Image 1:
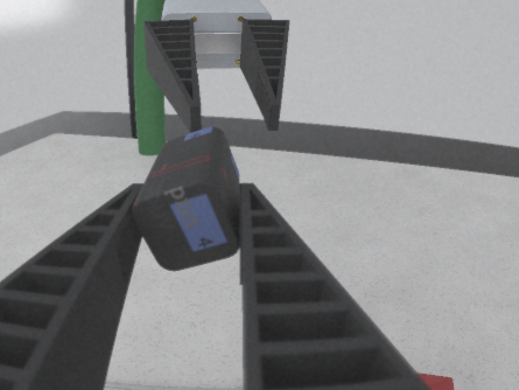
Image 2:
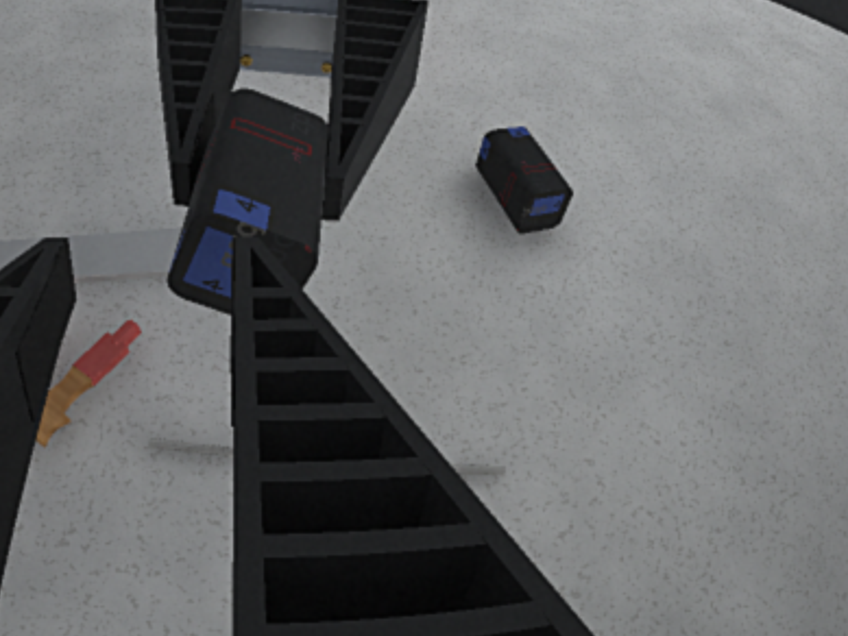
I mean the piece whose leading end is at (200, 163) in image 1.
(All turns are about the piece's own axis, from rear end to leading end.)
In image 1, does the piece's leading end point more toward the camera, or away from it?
Away

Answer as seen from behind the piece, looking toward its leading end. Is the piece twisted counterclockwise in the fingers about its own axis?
Yes

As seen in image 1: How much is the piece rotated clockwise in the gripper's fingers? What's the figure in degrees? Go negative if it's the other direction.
-19

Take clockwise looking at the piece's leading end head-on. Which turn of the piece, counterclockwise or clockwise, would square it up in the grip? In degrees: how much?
Counterclockwise, 19°
